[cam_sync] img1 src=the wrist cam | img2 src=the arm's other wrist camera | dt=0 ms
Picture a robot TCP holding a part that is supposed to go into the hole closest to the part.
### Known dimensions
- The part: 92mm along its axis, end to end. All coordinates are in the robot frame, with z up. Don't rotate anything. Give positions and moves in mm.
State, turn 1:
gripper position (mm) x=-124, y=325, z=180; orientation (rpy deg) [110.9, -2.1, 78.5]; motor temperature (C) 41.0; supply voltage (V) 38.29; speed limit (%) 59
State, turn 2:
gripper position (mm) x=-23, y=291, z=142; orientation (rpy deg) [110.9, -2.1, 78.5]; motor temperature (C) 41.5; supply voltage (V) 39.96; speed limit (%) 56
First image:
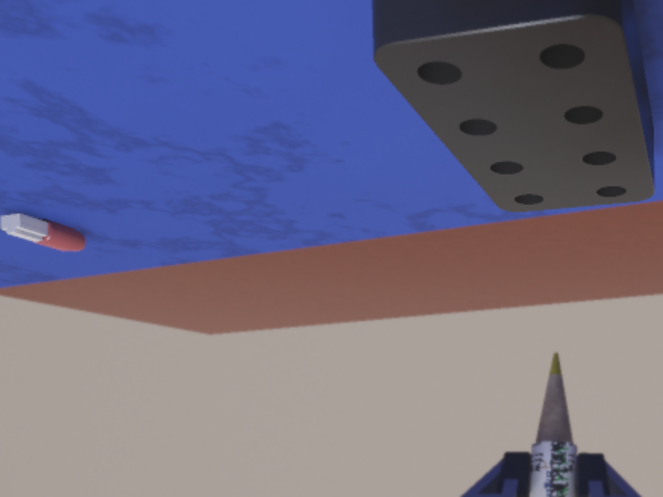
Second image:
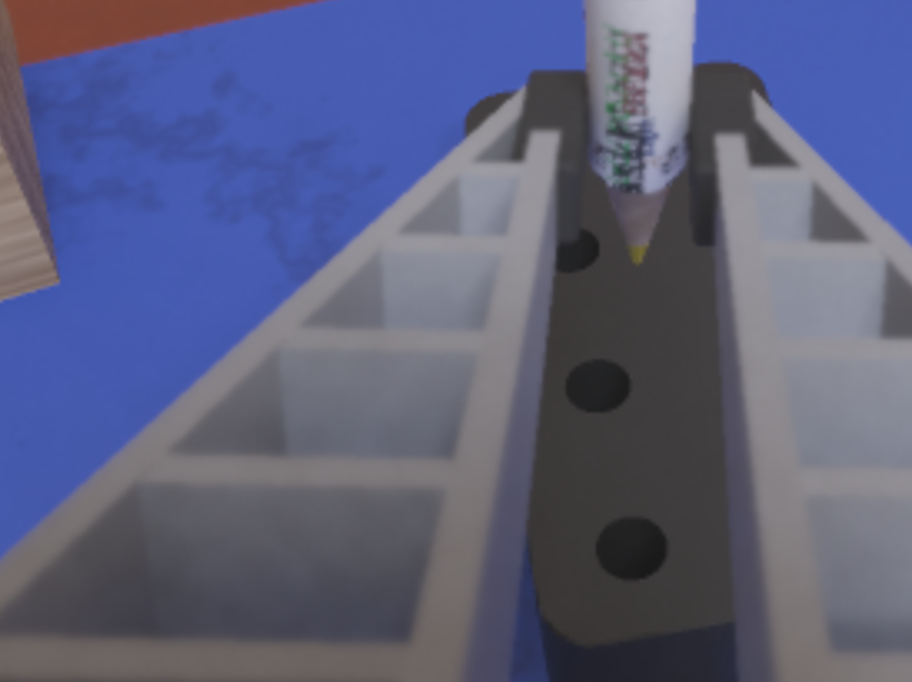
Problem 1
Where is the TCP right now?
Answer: x=-23, y=291, z=142
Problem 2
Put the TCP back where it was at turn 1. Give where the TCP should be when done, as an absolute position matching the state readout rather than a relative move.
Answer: x=-124, y=325, z=180
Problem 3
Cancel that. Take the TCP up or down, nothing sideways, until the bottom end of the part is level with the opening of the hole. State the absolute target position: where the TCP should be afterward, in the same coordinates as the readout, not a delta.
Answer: x=-23, y=291, z=69
